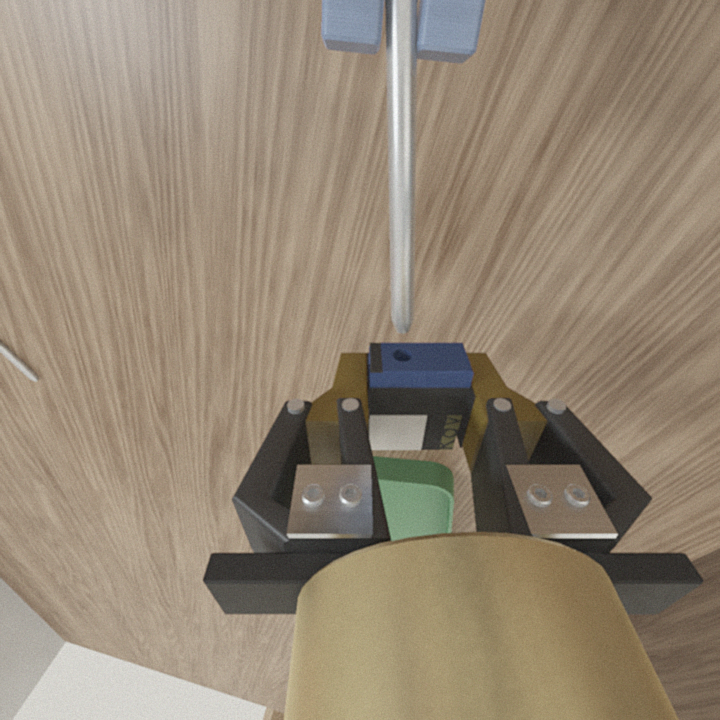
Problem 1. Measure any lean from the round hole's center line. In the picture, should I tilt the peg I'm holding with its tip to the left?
Yes
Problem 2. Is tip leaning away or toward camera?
toward
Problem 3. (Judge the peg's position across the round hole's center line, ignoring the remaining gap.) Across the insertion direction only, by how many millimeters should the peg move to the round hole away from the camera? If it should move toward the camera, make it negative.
+10 mm
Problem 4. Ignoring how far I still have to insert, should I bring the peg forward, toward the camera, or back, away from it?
I should bring it back.
